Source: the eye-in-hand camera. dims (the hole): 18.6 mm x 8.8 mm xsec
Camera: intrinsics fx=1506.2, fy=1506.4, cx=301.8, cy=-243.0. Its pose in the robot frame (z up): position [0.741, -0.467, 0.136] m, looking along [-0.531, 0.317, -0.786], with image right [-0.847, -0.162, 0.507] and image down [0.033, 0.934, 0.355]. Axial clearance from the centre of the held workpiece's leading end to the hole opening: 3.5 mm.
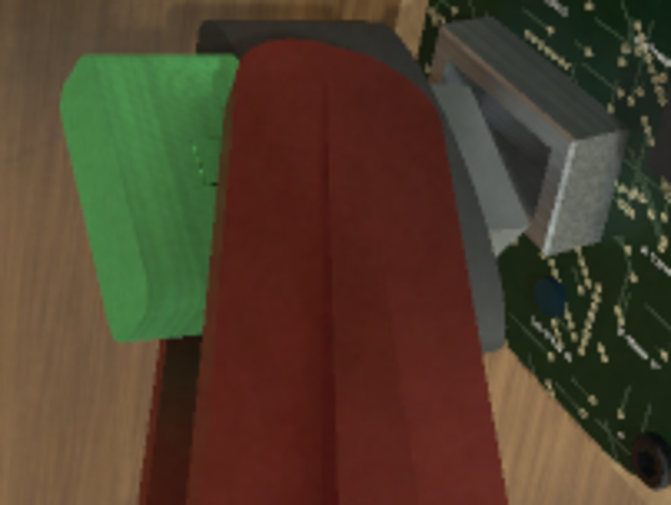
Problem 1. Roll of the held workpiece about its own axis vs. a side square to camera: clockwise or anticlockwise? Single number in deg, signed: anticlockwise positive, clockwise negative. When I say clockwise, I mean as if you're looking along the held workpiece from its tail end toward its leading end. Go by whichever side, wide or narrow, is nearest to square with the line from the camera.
29

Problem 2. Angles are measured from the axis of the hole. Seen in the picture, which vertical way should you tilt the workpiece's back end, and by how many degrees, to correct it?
Down, 7°

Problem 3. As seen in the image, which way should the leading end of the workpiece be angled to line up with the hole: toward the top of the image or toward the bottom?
top

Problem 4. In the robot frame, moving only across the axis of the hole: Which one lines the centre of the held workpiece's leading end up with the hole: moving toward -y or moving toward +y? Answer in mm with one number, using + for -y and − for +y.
1.3

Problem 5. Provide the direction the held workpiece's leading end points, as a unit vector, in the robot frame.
[-0.99, 0.12, 0.06]

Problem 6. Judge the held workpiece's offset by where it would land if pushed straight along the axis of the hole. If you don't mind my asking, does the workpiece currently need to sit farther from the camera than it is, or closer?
farther

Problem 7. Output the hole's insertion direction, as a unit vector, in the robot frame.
[-1.00, 0.00, 0.00]

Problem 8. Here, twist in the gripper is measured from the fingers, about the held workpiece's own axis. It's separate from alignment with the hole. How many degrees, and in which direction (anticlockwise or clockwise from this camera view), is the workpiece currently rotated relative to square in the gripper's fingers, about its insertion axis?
22°, clockwise

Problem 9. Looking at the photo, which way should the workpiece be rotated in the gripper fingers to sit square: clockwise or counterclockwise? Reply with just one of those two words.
counterclockwise

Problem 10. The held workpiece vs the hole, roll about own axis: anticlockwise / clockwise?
clockwise

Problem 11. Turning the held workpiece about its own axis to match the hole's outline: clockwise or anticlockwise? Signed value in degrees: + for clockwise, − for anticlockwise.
-25

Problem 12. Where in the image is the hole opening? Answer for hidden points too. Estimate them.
[488, 135]

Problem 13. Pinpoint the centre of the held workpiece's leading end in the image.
[482, 171]

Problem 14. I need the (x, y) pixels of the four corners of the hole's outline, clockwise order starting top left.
[447, 57], [551, 149], [533, 219], [432, 123]

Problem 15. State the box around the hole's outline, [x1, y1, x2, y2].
[432, 57, 551, 219]

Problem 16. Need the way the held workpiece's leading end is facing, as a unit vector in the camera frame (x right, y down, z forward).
[0.85, 0.10, 0.51]

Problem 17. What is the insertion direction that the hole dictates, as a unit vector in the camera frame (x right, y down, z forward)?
[0.85, -0.03, 0.53]

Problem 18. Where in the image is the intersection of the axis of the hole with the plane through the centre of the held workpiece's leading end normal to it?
[463, 141]

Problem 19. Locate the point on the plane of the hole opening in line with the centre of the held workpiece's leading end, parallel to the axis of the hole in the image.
[508, 166]
